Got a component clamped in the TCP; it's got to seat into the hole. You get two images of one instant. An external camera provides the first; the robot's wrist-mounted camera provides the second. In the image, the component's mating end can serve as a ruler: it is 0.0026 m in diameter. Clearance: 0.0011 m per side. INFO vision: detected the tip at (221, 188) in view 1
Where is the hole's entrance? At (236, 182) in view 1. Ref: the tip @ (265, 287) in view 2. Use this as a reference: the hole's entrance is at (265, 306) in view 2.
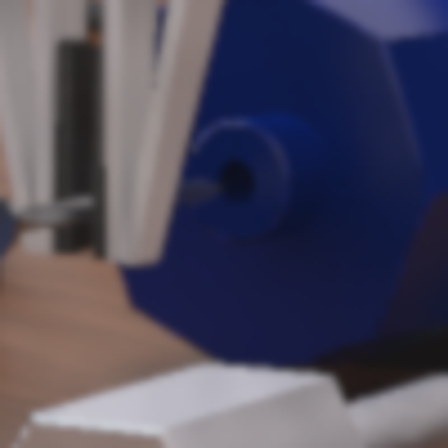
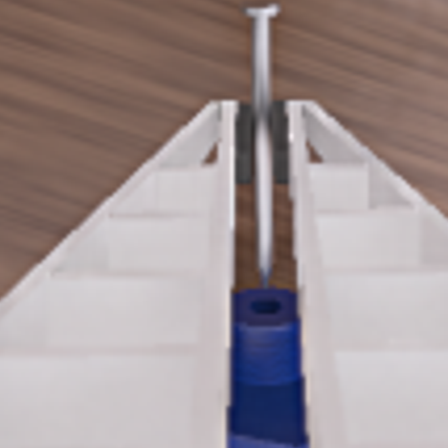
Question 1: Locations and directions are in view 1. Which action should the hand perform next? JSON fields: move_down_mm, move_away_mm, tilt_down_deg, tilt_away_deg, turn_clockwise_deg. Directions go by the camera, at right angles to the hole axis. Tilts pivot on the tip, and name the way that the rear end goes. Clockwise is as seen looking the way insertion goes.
{"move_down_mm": -0.4, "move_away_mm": -0.1, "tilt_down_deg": 0, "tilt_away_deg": 0, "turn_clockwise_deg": 0}
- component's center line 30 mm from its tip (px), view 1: (54, 214)
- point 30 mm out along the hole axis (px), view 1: (69, 208)
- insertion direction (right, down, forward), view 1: [0.54, -0.13, 0.83]
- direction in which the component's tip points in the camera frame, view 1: [0.54, -0.14, 0.83]
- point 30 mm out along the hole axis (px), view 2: (261, 99)
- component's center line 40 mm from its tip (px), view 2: (259, 5)
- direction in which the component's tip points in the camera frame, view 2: [0.02, 0.97, 0.24]
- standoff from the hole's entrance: 2.7 mm
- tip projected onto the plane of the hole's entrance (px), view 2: (265, 305)
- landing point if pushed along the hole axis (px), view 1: (236, 186)
